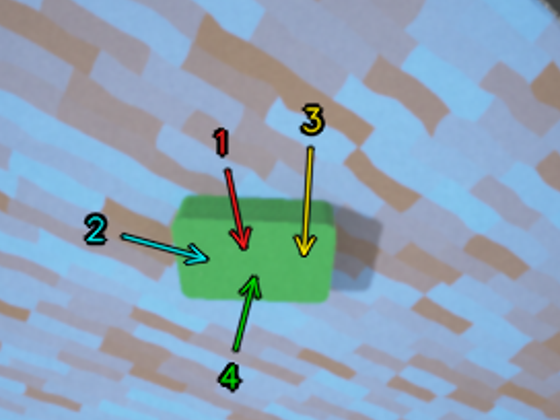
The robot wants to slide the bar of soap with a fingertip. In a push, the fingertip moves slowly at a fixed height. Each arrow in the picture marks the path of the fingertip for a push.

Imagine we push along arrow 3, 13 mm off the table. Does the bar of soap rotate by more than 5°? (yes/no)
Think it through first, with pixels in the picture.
The push goes from (310, 148) to (304, 254).
In the picture, it goes mostly down.
The center of mass is at (256, 250).
The push's line passes right of the center of mass.
Pushing down, right of the center of mass, turns it clockwise.
Answer: yes
